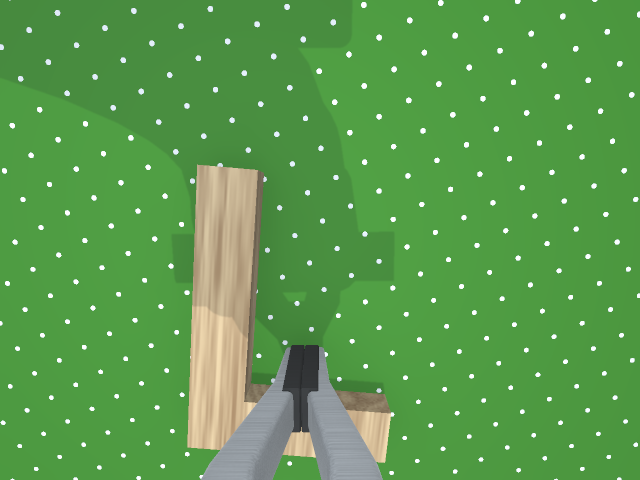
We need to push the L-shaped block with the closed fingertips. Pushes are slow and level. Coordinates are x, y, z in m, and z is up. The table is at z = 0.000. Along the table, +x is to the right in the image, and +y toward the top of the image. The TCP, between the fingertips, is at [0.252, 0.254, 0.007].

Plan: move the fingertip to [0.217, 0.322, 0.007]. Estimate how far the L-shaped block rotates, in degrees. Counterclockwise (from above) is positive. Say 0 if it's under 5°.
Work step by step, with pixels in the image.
The push goes from [305, 362] to [234, 231].
In the image, it goes mostly up.
The center of mass is at [257, 350].
The push's line passes right of the center of mass.
Pushing up, right of the center of mass, turns it counterclockwise.
Answer: 12
